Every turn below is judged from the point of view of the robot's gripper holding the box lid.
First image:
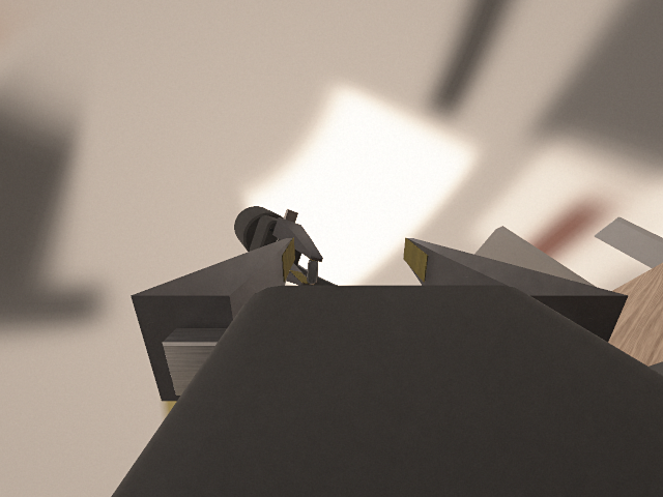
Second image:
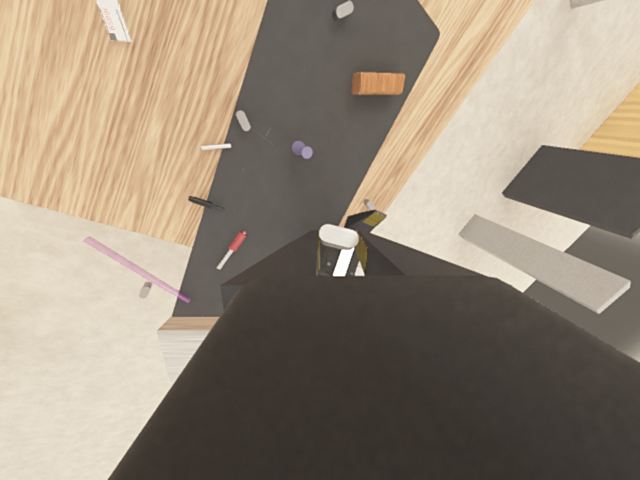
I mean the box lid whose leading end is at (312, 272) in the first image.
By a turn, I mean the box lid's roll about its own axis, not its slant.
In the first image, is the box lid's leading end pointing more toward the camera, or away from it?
toward

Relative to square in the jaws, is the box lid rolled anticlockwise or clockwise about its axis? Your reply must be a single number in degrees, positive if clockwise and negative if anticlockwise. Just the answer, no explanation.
15

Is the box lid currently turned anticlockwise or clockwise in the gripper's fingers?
clockwise
